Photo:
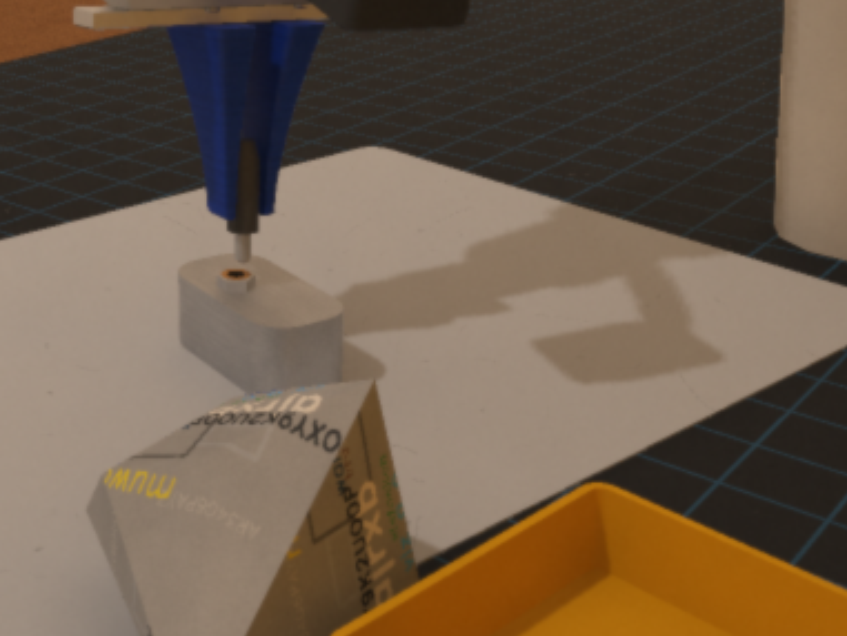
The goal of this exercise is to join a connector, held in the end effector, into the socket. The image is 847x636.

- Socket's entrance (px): (236, 274)
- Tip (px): (242, 261)
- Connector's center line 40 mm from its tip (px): (243, 147)
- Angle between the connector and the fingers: 0°
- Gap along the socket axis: 5 mm
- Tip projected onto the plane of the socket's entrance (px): (242, 275)
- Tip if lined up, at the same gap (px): (236, 260)
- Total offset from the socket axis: 3 mm
